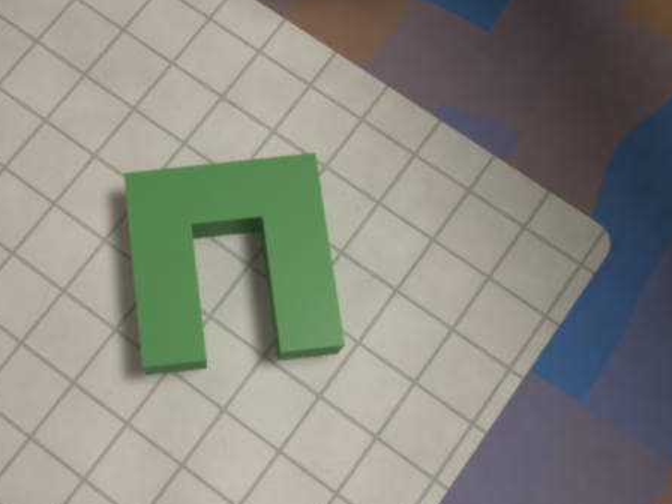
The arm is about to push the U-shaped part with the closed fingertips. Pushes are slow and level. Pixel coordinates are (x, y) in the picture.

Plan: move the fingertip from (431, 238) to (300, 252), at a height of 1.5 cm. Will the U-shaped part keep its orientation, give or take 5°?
Yes.
